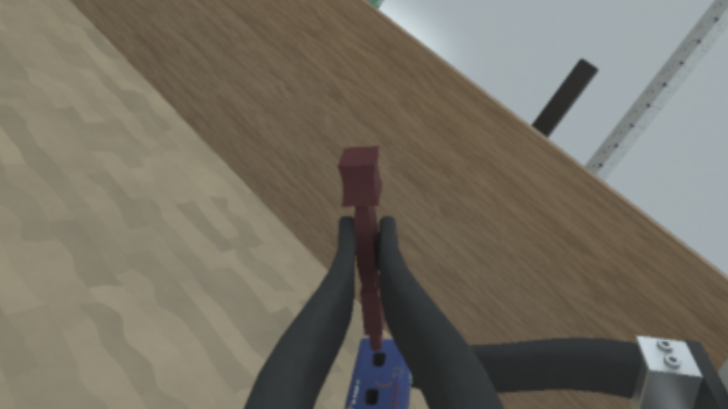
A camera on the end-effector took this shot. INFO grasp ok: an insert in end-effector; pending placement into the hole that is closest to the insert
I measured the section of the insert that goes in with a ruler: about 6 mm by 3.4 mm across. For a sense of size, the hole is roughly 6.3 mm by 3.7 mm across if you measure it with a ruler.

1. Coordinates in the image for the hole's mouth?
[378, 359]
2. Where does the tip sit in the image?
[376, 344]
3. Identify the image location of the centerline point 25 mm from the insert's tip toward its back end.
[369, 271]
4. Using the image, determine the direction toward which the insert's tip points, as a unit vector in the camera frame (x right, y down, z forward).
[0.07, 0.94, 0.33]
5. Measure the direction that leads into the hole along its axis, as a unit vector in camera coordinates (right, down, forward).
[0.02, 0.95, 0.33]
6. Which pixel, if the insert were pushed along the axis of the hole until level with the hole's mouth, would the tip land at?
[377, 365]
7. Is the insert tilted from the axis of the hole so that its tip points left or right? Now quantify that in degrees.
3° right
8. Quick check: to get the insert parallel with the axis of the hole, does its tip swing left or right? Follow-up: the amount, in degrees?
3° left
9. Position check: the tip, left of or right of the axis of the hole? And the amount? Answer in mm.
0.5 mm left
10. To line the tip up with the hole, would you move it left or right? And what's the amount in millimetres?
0.5 mm right
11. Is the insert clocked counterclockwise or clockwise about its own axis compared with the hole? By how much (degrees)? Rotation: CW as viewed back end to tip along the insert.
Can't tell exactly from this view: somewhere between 19° clockwise and 11° counterclockwise. A closer look or another angle would help.
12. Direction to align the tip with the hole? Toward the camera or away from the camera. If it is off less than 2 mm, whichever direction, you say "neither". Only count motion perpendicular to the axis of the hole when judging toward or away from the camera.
Away
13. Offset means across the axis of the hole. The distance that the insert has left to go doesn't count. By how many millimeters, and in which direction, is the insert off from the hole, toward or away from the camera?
2.9 mm toward the camera
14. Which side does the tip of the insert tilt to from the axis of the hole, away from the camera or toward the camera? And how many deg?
0°
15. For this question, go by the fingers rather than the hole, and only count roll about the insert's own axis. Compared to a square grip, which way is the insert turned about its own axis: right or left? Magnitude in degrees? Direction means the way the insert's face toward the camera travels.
Hard to tell from this view: somewhere between 11° left and 19° right. A closer look or another angle would help.
